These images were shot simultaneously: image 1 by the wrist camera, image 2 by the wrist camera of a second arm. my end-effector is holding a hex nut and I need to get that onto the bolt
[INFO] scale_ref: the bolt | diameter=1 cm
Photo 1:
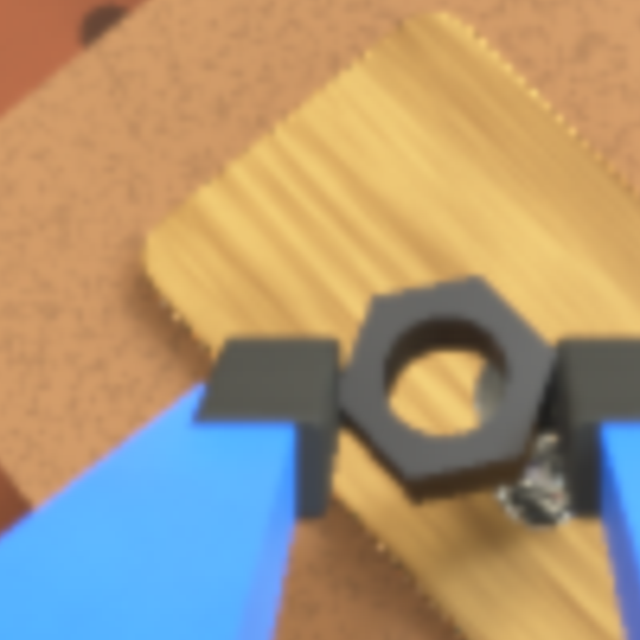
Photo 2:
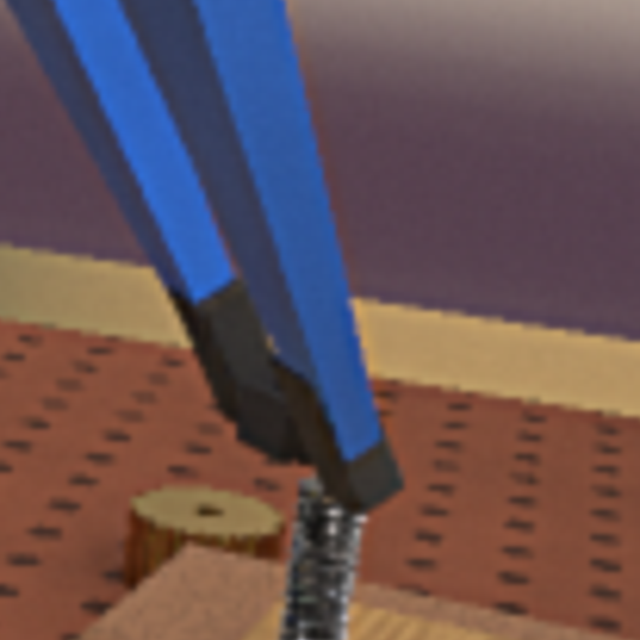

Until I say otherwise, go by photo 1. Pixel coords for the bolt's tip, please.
(529, 391)
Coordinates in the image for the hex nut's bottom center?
(450, 406)
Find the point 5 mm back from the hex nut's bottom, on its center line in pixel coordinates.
(447, 388)
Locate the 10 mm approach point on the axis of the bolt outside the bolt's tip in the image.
(524, 357)
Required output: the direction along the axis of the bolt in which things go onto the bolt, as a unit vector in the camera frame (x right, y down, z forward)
[0.08, 0.43, 0.90]
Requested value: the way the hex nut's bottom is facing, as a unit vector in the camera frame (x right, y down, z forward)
[0.05, 0.47, 0.88]
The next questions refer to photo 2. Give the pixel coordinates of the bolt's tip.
(333, 486)
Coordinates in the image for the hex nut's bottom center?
(297, 447)
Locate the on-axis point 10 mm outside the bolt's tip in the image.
(343, 417)
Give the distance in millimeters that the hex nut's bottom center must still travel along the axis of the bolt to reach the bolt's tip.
3.6 mm
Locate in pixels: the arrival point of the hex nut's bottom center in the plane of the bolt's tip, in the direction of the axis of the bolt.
(294, 472)
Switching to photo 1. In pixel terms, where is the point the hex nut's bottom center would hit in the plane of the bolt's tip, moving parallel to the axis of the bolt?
(453, 418)
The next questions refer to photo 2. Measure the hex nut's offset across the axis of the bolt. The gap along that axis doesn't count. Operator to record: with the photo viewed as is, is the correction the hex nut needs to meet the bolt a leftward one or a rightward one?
Rightward
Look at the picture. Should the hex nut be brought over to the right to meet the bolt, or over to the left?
right
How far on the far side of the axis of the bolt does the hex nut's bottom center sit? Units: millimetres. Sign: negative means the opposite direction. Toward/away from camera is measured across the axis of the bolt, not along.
4.1
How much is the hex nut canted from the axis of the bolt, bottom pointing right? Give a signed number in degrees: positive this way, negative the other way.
-3
